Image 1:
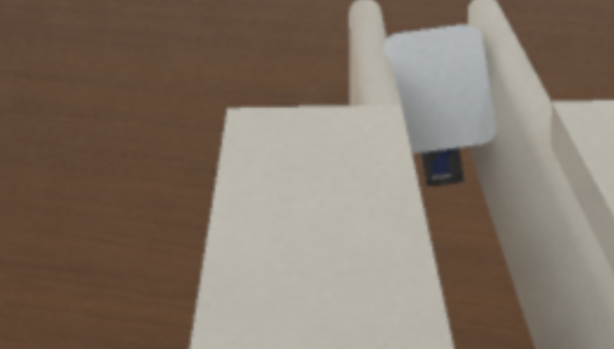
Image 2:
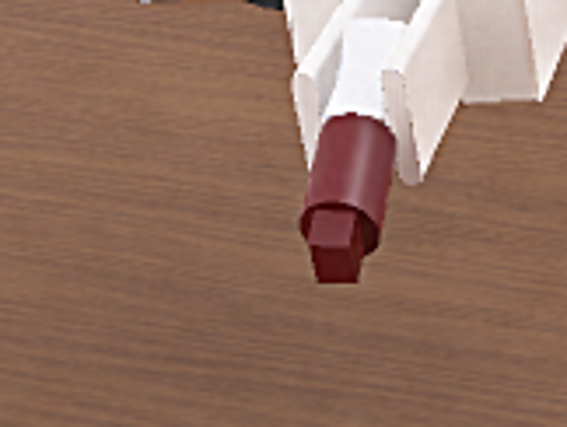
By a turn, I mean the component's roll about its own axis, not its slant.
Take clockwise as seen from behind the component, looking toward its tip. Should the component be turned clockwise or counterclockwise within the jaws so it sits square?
Clockwise
